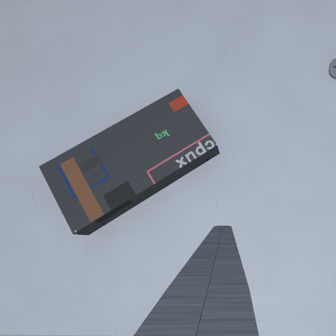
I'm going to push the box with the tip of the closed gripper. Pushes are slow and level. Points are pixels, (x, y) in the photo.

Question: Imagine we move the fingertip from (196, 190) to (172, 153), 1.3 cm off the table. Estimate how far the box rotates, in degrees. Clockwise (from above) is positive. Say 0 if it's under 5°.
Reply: -13

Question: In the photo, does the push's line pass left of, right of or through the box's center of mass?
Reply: Right of it

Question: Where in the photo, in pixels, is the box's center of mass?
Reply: (134, 159)

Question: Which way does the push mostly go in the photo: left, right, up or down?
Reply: up
